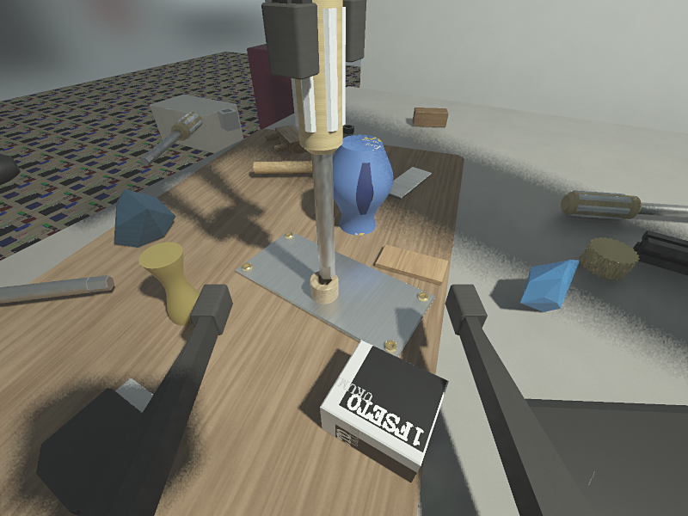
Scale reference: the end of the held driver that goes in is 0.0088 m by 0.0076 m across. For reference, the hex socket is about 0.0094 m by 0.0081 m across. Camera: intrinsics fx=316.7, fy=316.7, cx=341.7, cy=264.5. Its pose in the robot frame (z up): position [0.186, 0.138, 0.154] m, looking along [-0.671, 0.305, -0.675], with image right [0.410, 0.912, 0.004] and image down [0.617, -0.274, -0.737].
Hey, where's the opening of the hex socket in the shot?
(324, 279)
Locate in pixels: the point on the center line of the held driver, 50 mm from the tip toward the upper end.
(323, 195)
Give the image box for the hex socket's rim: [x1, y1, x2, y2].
[316, 274, 331, 284]
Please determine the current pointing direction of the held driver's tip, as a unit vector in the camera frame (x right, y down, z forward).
[0.00, 0.75, 0.66]
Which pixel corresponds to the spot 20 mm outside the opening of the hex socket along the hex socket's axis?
(322, 252)
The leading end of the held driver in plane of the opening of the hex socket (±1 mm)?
yes
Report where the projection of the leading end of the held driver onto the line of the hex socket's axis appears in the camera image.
(324, 278)
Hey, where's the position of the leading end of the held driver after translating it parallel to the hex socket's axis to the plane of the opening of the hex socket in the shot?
(327, 275)
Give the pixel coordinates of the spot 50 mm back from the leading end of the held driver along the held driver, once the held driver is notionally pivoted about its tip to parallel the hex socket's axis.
(324, 196)
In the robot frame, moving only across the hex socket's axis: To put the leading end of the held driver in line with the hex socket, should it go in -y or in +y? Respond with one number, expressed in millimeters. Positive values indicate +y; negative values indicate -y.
-2.9
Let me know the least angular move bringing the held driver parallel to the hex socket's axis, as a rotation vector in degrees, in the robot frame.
[0, 1, 0]
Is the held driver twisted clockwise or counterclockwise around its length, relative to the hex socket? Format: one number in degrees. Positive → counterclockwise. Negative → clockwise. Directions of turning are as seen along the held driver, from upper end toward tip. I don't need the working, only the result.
3
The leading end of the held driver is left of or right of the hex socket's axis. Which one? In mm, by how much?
right, 2.0 mm
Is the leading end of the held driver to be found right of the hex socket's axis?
yes
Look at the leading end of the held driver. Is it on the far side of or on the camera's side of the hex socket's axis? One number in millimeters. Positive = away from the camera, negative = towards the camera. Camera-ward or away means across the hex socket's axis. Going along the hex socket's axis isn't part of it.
2.8
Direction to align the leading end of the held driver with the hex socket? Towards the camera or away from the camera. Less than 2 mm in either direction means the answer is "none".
towards
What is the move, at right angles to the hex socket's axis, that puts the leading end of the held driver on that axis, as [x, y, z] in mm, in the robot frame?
[2.0, -2.9, 0.0]
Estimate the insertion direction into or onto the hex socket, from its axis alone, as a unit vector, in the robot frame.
[0.00, 0.00, -1.00]
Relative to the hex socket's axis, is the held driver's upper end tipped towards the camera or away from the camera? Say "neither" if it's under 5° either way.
neither
